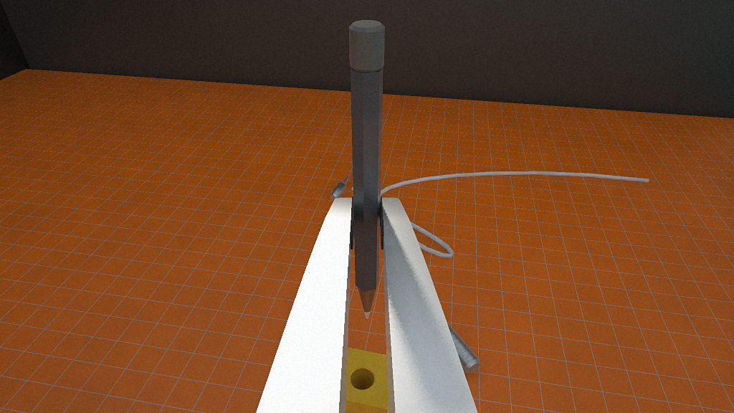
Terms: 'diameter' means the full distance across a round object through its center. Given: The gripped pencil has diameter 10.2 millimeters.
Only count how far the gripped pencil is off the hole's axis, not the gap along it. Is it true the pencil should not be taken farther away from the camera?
Yes
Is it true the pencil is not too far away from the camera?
No
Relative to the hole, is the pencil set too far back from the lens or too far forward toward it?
Too far back from the lens, 2.1 mm.
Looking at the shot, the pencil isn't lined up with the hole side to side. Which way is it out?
Right
